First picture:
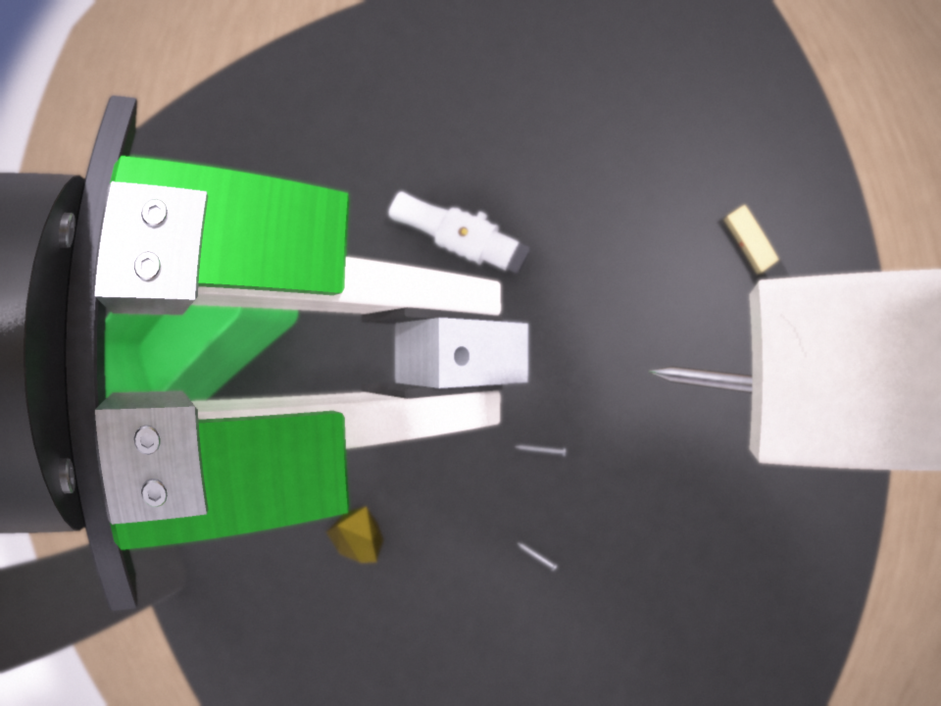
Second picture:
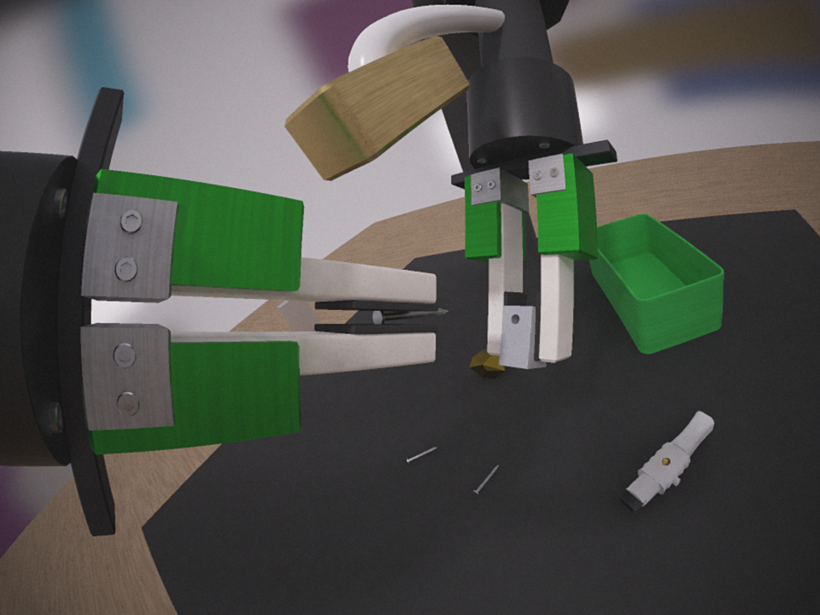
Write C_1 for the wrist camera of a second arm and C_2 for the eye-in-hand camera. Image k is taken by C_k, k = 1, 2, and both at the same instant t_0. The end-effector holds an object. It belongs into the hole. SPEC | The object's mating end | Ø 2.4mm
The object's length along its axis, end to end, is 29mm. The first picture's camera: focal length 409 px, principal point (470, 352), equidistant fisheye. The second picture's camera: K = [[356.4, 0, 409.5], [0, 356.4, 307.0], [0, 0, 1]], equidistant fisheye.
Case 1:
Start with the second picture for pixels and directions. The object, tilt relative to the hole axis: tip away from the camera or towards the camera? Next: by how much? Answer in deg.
towards, 4.9°

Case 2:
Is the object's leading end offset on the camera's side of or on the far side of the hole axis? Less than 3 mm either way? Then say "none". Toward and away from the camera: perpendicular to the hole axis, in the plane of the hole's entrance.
none

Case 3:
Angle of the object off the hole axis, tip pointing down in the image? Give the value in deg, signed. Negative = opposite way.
-9.4

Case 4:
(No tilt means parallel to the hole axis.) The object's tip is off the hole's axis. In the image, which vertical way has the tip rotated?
Up
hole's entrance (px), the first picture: (461, 356)
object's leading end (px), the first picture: (649, 371)
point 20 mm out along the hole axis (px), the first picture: (528, 356)
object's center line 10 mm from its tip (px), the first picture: (715, 379)
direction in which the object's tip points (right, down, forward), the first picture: [-0.74, -0.10, 0.67]
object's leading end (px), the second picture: (447, 311)
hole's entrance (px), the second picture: (515, 319)
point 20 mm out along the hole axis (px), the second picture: (490, 315)
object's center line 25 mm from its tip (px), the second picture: (388, 316)
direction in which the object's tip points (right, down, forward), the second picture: [0.79, -0.06, 0.61]
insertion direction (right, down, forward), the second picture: [0.72, 0.09, 0.68]
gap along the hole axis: 4.4 cm
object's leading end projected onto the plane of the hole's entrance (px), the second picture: (511, 319)
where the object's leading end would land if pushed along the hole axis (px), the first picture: (462, 365)

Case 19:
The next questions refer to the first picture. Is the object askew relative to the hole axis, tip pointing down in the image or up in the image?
up

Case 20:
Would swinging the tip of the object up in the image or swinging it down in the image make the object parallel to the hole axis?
down

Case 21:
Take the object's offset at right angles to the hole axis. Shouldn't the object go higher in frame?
Yes
